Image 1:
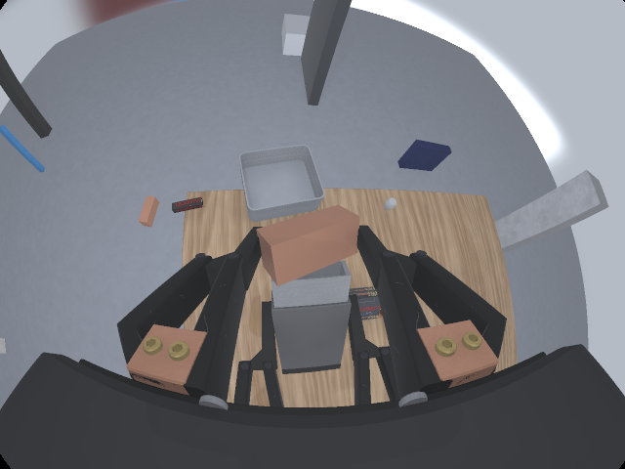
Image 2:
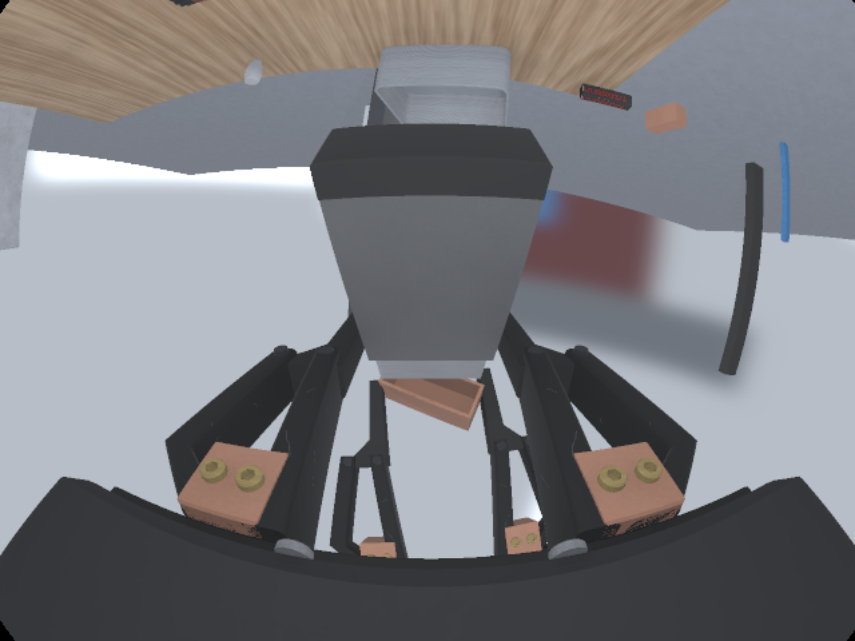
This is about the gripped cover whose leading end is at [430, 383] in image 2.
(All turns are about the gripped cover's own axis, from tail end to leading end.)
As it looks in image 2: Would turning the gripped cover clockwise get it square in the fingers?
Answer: No
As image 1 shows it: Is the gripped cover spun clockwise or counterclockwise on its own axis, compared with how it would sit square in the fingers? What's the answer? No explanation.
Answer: Counterclockwise
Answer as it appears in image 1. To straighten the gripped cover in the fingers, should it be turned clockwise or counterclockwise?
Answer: Clockwise
